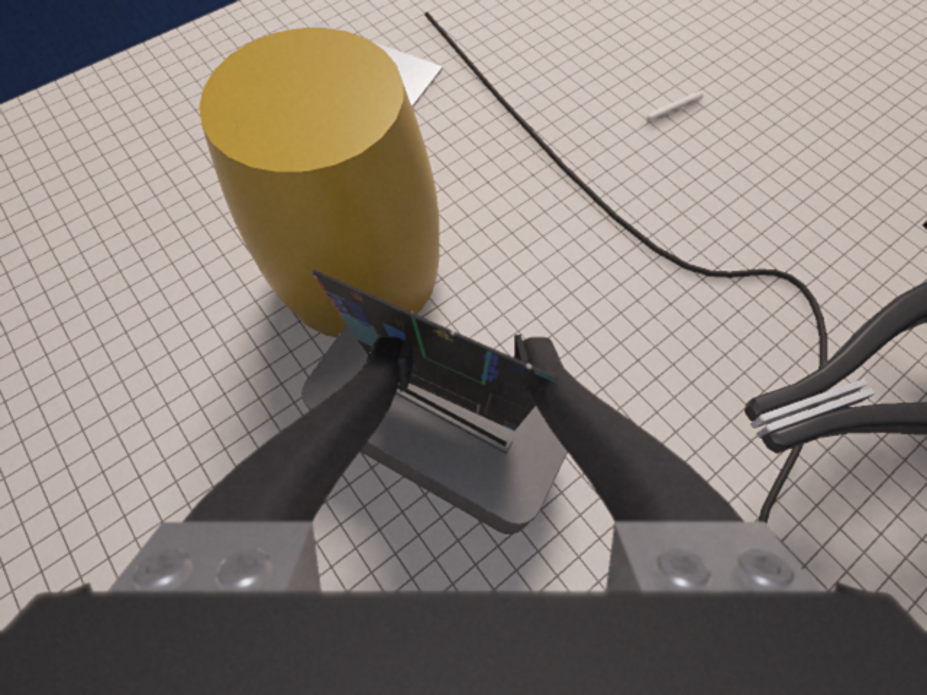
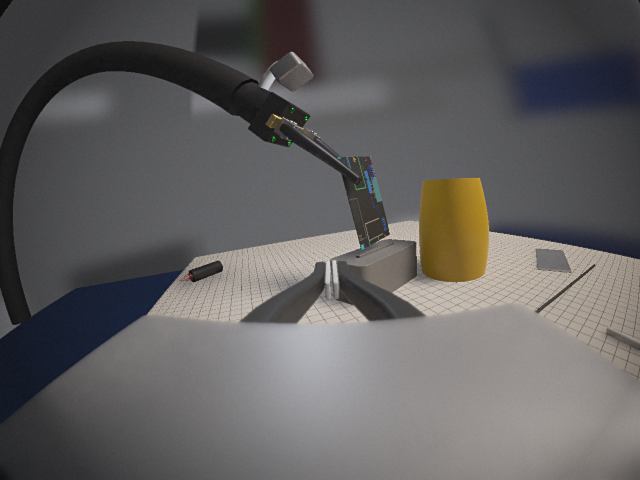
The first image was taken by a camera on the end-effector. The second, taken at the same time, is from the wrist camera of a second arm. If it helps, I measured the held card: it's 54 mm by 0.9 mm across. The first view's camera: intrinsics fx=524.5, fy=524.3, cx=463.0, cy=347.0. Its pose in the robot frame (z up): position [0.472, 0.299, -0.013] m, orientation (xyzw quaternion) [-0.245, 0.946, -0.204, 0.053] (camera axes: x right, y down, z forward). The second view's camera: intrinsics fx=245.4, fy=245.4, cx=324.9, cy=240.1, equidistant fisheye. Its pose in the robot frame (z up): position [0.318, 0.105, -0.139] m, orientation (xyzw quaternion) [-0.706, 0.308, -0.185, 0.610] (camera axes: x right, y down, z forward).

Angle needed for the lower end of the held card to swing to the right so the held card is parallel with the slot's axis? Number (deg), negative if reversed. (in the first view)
-1
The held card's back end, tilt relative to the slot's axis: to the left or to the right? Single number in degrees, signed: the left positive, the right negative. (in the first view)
1
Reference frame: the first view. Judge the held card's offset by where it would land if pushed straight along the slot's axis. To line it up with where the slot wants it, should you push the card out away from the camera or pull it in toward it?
Pull in
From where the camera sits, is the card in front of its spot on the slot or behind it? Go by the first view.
behind
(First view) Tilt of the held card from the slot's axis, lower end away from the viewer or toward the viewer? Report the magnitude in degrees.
away, 9°
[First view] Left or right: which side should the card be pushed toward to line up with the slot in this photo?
left
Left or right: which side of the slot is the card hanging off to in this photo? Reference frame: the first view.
right
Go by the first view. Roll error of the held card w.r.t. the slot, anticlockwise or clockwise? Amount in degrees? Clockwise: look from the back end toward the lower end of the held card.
anticlockwise, 4°
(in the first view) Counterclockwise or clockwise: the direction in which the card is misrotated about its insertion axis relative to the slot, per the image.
counterclockwise
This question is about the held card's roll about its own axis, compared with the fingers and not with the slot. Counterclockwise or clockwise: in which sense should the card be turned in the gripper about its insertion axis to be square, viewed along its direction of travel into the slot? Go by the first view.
Counterclockwise
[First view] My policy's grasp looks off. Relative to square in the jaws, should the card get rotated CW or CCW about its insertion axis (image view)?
CCW
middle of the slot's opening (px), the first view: (439, 408)
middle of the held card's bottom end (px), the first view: (445, 398)
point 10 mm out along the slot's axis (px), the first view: (438, 399)
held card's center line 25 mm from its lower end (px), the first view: (442, 384)
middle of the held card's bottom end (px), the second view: (376, 241)
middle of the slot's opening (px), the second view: (376, 248)
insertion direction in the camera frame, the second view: [0.11, 0.98, 0.19]
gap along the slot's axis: 0.71 cm
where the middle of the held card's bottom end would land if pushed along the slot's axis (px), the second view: (377, 248)
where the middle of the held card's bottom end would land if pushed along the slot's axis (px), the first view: (445, 404)
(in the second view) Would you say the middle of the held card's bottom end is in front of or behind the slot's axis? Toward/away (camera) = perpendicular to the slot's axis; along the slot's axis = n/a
in front
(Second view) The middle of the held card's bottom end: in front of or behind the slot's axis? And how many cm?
in front, 0.25 cm
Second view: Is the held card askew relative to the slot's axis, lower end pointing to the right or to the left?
right
